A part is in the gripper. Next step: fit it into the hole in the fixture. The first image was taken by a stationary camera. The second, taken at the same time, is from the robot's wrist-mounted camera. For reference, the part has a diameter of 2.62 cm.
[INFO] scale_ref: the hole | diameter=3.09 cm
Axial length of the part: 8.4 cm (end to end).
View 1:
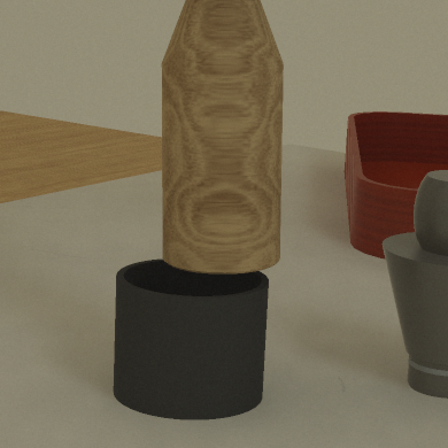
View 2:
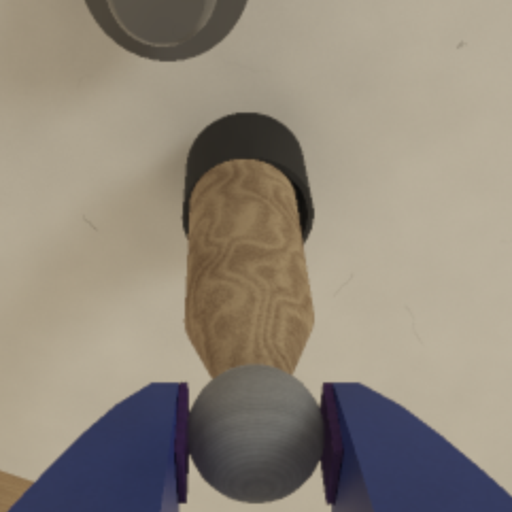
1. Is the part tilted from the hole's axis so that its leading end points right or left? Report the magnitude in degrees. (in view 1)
Right, 2 degrees
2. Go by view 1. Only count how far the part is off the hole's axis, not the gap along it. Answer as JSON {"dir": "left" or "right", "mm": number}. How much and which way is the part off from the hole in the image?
{"dir": "right", "mm": 6}
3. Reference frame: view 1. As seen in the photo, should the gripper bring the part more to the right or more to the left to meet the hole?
It should bring it more to the left.
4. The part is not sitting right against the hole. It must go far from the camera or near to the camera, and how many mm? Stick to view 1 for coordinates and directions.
Near to the camera, by 1 mm.
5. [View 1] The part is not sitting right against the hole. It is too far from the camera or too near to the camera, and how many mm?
Too far from the camera, by 1 mm.
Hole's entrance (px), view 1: [192, 277]
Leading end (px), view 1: [221, 259]
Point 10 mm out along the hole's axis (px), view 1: [194, 233]
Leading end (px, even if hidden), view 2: [242, 206]
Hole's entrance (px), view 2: [247, 218]
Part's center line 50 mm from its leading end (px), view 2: [250, 344]
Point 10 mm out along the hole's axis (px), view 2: [248, 239]
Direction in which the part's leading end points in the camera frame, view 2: [0.01, -0.68, 0.73]
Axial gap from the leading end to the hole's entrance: 4 mm
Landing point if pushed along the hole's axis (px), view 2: [242, 197]
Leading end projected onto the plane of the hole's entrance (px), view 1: [220, 277]
